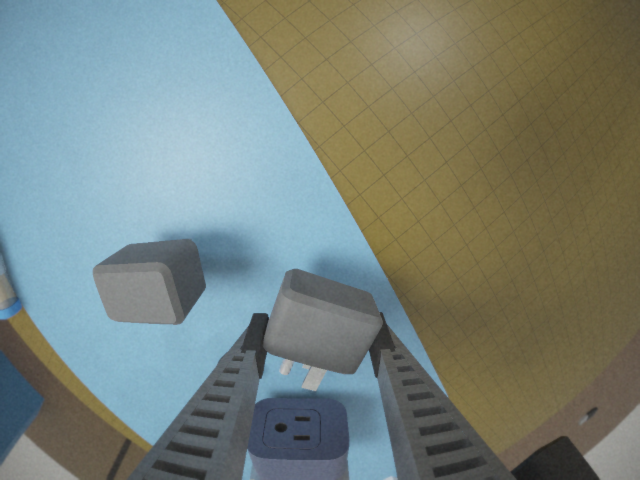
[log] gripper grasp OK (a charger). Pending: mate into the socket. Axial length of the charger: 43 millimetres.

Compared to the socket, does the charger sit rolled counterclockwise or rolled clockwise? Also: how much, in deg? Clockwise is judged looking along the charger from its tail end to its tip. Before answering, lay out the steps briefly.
Across its tip, its midline runs from (278, 370) to (315, 380)
Matched to the socket, that would run from (278, 370) to (315, 380)
So it's rolled about 0°
Final answer: 0°

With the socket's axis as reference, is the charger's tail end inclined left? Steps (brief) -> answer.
Tip at (297, 375)
30 mm back along its center line: (321, 321)
If it were straight, that would be at (293, 319)
The difference has a component of 28.6 px right
At about 2.67 px/mm, that's 28.6 / 2.67 = 10.7 mm
Its tail end leans asin(10.7 / 30) = 21° that way, so its tip points left
Final answer: No

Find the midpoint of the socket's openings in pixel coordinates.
(292, 427)

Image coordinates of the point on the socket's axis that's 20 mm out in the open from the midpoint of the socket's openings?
(289, 405)

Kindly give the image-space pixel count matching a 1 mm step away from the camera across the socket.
1.5

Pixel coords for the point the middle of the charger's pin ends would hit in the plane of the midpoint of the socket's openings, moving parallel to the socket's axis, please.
(301, 428)

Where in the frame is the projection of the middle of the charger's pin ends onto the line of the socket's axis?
(286, 374)
